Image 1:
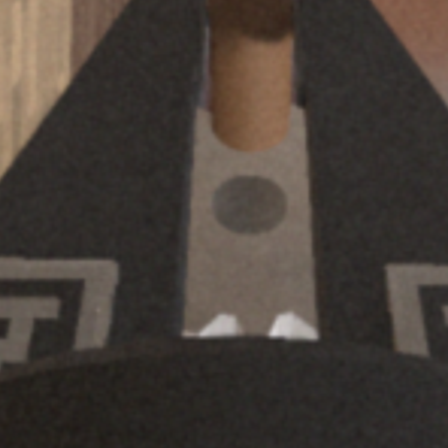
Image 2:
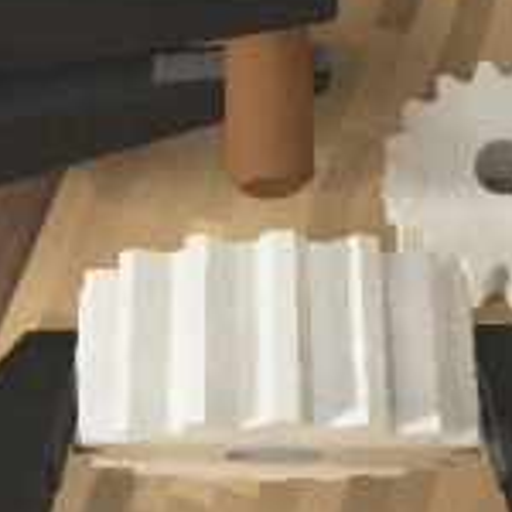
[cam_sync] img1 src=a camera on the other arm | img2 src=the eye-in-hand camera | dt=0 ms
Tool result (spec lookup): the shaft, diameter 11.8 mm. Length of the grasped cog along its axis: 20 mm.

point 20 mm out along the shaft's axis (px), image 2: [273, 336]
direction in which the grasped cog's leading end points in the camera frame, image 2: [0.01, -0.92, 0.39]
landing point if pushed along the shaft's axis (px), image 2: [270, 188]
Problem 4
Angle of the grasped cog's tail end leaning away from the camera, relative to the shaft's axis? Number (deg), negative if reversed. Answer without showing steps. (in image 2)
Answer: 0
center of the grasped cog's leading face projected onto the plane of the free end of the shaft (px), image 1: [249, 133]
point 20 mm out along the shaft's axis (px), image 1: [250, 228]
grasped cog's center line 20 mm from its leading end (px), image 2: [275, 454]
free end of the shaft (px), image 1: [250, 133]
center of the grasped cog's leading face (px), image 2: [272, 294]
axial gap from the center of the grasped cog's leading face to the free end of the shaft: 14.5 mm
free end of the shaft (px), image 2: [270, 188]
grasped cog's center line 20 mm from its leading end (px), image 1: [249, 291]
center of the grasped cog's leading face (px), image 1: [249, 203]
